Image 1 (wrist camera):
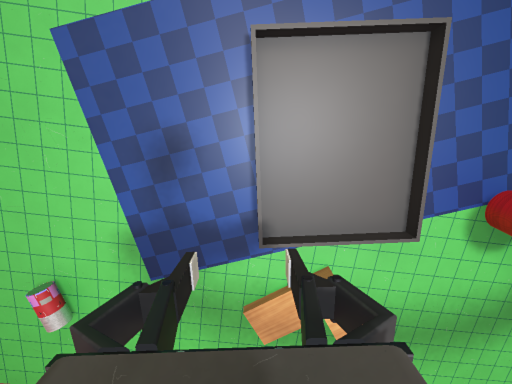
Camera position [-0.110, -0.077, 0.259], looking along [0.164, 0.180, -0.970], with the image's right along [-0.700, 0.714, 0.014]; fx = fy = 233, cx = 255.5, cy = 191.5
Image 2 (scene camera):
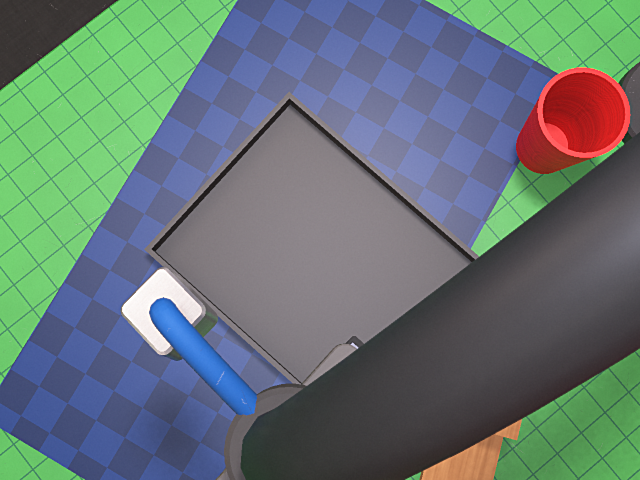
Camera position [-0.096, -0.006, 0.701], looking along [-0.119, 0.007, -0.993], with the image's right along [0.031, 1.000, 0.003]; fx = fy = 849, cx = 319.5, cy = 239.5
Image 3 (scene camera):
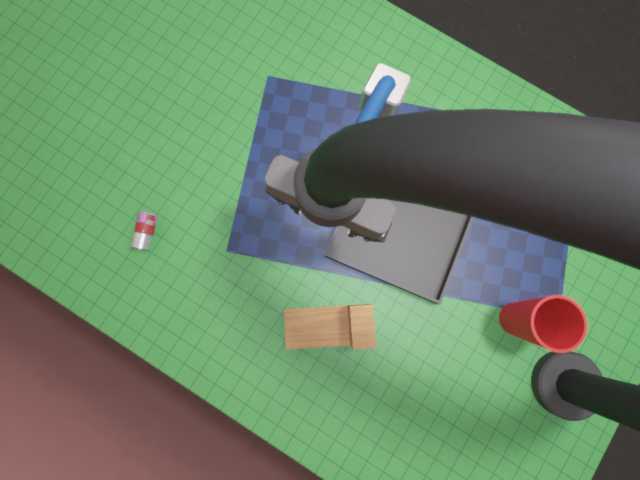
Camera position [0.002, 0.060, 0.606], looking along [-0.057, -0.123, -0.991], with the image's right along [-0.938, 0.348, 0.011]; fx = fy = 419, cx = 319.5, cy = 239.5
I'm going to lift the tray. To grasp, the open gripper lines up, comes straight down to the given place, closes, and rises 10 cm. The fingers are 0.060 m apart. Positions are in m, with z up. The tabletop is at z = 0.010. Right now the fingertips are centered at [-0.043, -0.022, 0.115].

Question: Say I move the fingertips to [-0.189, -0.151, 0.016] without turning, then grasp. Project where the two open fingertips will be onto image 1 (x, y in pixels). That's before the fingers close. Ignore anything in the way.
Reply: [221, 9] and [288, 7]

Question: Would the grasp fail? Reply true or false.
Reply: true

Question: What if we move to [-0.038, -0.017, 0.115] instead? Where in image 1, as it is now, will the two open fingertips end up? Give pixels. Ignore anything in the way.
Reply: [198, 273] and [285, 270]

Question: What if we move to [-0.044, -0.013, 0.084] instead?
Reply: [215, 250] and [289, 248]

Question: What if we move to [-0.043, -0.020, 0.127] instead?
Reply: [196, 277] and [290, 274]

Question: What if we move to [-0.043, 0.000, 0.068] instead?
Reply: [228, 251] and [295, 249]

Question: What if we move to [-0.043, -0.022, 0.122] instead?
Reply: [195, 270] and [286, 267]

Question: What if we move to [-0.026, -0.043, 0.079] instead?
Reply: [175, 239] and [247, 237]

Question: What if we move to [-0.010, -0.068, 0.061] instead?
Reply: [148, 223] and [215, 221]
